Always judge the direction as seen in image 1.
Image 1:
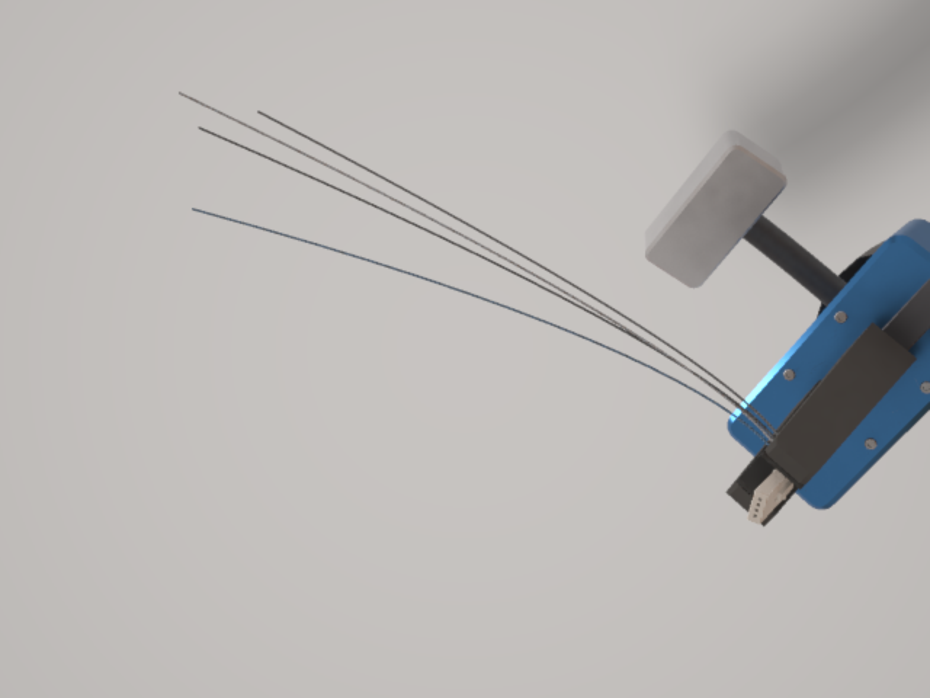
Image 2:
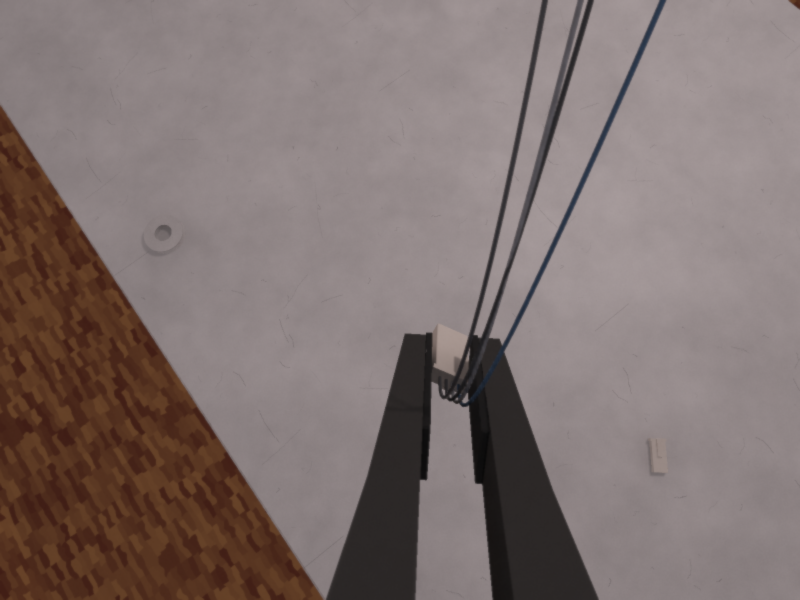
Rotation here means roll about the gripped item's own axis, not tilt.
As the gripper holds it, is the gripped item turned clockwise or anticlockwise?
Anticlockwise
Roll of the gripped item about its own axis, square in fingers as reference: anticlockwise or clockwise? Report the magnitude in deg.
23.0° anticlockwise
